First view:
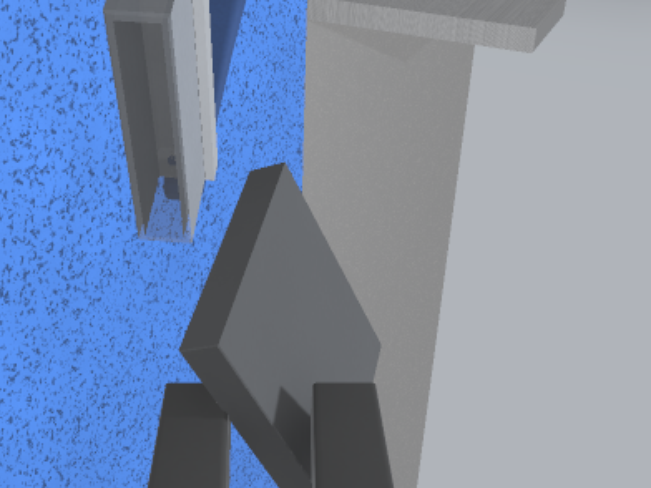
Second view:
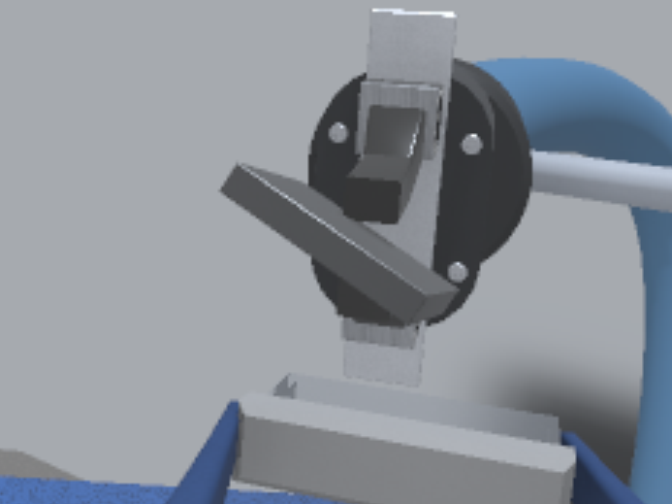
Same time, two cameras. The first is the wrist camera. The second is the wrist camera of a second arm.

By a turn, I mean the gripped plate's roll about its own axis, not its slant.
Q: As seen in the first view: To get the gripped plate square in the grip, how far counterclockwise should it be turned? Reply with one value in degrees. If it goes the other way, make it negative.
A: -26
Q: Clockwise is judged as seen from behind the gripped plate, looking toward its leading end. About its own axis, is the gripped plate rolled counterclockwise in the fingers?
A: Yes
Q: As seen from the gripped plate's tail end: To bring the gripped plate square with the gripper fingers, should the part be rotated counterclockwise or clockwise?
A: Clockwise
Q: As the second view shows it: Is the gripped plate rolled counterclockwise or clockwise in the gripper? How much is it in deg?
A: 26 degrees clockwise
